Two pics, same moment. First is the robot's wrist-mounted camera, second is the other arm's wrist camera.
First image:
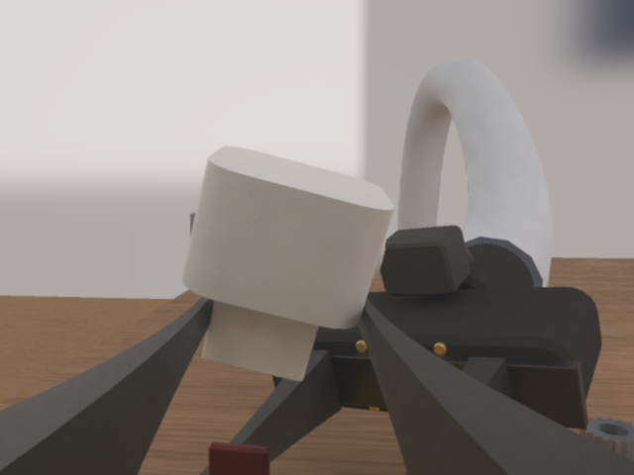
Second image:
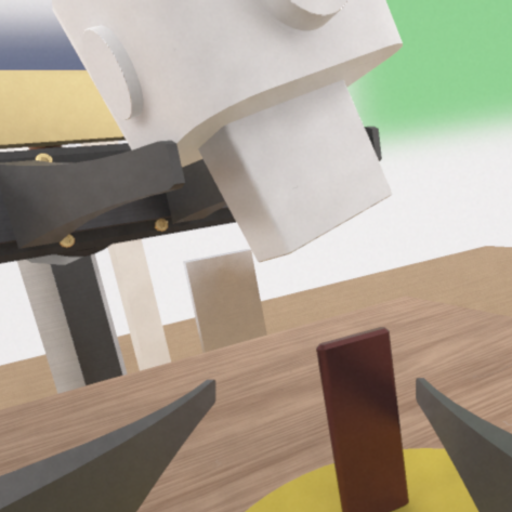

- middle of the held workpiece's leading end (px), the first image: (254, 358)
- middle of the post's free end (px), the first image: (238, 445)
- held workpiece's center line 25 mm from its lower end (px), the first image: (276, 276)
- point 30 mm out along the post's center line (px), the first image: (237, 340)
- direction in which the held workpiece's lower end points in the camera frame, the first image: [-0.26, 0.93, 0.26]
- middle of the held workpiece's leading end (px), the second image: (326, 228)
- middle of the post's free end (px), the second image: (352, 335)
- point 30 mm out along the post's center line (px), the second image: (333, 195)
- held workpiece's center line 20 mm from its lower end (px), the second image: (279, 130)
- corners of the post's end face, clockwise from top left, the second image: (318, 343), (382, 326), (385, 327), (321, 345)
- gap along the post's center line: 24.0 mm
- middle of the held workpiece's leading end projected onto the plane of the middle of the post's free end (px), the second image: (343, 342)
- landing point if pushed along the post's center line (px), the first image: (255, 441)
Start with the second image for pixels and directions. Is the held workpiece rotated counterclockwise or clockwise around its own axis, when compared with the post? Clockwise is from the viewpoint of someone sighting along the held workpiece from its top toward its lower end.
counterclockwise
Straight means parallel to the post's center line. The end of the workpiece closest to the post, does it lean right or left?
It leans right.
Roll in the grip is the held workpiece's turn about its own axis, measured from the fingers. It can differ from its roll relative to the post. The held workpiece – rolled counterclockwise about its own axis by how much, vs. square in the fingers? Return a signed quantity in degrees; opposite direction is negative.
-1.3
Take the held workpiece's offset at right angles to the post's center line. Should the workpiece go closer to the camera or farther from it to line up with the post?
Farther
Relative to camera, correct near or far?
Far
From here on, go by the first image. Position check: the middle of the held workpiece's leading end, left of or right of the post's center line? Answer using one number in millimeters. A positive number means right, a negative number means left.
4.6
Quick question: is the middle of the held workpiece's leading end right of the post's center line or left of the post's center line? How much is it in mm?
4.6 mm right
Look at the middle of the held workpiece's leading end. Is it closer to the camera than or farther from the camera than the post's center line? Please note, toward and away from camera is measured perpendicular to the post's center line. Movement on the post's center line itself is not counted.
farther
